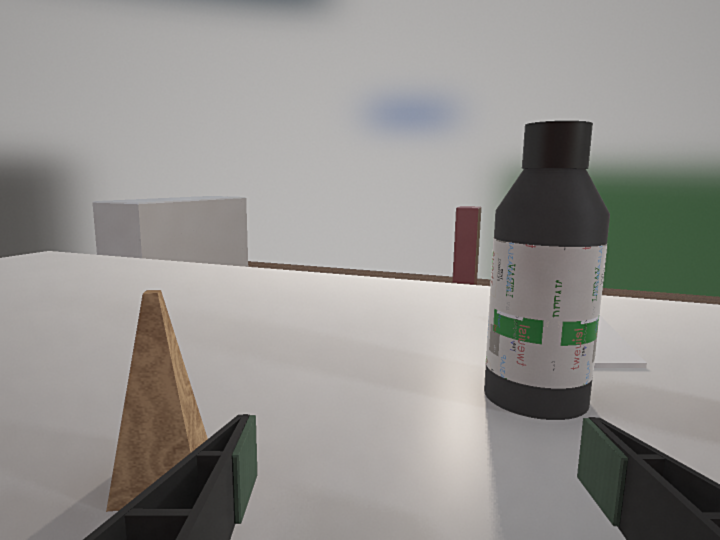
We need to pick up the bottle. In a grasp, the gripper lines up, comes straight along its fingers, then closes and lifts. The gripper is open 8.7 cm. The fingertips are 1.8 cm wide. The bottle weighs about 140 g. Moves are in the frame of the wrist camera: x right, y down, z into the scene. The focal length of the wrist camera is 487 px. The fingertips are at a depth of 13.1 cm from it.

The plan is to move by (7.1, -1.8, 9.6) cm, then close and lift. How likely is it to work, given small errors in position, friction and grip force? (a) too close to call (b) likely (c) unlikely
b

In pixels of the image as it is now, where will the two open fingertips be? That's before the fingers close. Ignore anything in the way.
(453, 332) and (638, 334)

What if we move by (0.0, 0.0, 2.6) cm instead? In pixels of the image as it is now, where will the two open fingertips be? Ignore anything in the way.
(274, 415) and (543, 417)

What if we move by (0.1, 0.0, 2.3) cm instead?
(276, 419) and (551, 421)
